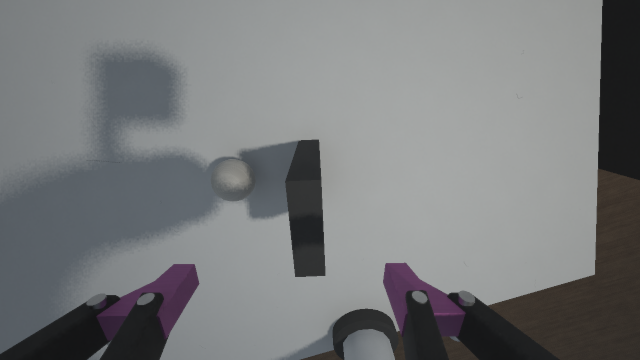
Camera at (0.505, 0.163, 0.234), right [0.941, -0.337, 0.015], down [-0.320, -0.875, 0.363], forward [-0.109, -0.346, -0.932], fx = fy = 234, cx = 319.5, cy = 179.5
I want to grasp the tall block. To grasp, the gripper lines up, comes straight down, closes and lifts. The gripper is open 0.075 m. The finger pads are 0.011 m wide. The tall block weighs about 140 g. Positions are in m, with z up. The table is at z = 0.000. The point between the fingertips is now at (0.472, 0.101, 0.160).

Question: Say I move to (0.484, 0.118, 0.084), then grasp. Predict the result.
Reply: It's held firmly, and lifts cleanly.
